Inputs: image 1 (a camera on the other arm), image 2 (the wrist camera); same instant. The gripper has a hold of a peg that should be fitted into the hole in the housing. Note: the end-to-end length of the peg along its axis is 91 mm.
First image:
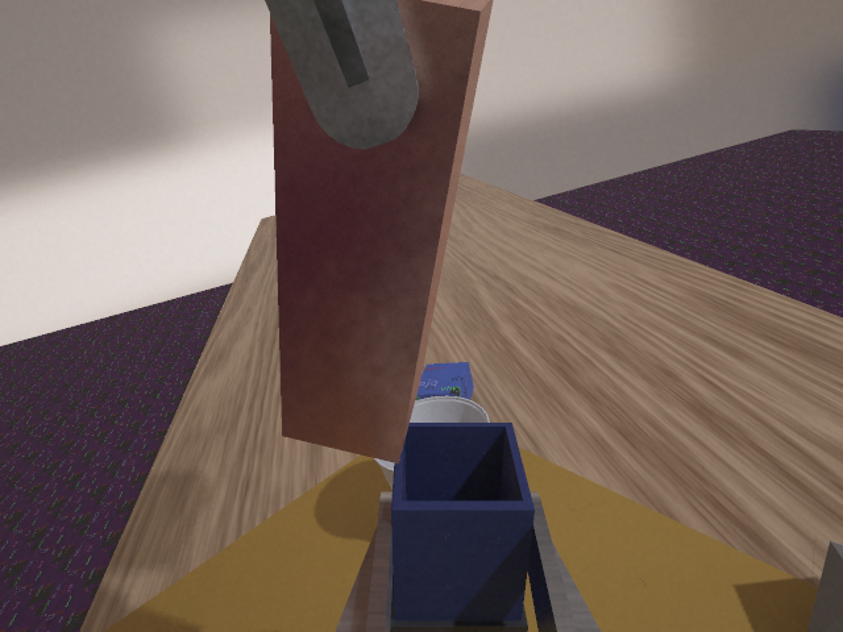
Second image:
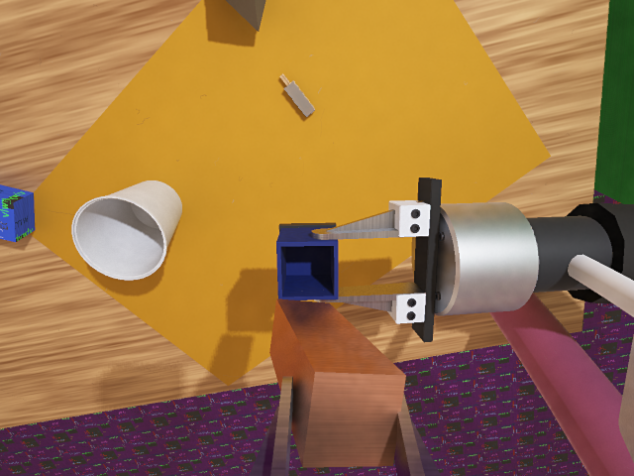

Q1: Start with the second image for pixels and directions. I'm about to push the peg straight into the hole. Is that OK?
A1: No. Swing the peg's back end 11° to the left and 9° further from the camera, pivoting on its leading end. Roll it 9° anticlockwise, as seen from its back end. Move the peg 3 mm to the right and 26 mm nearer to the camera. Then guide it straight in.

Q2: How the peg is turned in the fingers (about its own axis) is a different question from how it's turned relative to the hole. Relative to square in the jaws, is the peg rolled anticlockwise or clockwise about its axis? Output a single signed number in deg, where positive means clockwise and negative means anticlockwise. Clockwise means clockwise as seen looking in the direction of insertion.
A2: 7
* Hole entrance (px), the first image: (458, 460)
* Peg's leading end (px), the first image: (356, 407)
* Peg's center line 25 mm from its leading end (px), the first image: (363, 330)
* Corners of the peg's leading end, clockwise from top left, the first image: (321, 359), (420, 382), (398, 463), (282, 436)
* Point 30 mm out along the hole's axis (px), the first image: (462, 357)
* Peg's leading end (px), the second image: (299, 327)
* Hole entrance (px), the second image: (307, 271)
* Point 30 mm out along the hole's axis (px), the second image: (307, 291)
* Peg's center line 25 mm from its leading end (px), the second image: (309, 343)
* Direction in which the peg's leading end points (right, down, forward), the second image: [-0.22, -0.07, 0.97]
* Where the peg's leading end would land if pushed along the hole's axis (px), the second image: (300, 316)
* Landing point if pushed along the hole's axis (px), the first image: (359, 449)

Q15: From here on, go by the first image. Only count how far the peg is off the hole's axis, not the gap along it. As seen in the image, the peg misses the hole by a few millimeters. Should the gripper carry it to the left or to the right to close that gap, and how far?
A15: To the right, 26 mm
